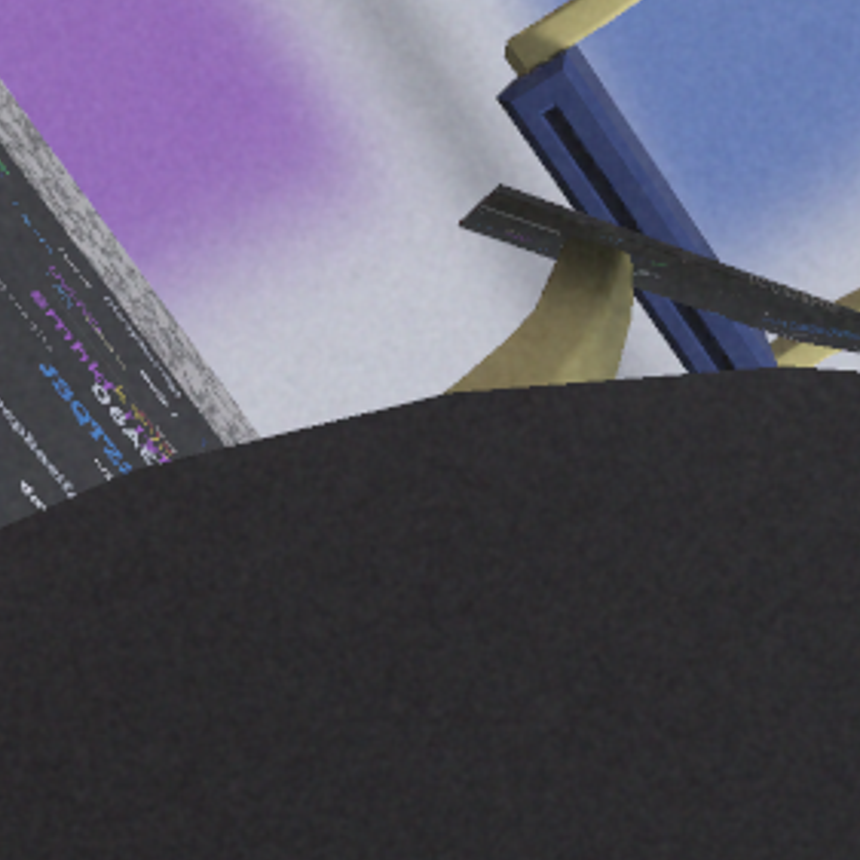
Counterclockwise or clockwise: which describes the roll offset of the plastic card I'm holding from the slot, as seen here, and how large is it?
Counterclockwise, 36.5°.
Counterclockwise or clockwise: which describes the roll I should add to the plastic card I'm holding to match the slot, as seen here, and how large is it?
Clockwise, 36.5°.
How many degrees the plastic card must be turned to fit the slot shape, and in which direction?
36.5° clockwise
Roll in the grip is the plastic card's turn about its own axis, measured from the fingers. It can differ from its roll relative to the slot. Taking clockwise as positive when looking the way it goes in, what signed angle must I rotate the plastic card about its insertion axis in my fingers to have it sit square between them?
-19.0°
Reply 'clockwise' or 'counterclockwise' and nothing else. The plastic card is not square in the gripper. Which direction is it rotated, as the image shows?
clockwise
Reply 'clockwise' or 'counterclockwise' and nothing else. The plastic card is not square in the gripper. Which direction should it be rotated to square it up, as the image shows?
counterclockwise
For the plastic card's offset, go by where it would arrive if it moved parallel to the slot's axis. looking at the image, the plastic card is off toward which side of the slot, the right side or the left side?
the left side
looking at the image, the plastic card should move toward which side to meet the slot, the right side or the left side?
the right side
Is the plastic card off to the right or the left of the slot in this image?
The left
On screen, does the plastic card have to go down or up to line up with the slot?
Up
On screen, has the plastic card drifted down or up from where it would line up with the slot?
Down
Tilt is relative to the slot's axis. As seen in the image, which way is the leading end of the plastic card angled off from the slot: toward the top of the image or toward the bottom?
bottom
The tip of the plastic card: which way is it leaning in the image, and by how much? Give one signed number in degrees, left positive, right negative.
9.9°
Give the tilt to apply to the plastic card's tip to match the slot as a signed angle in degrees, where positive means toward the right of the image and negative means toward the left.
+9.9°
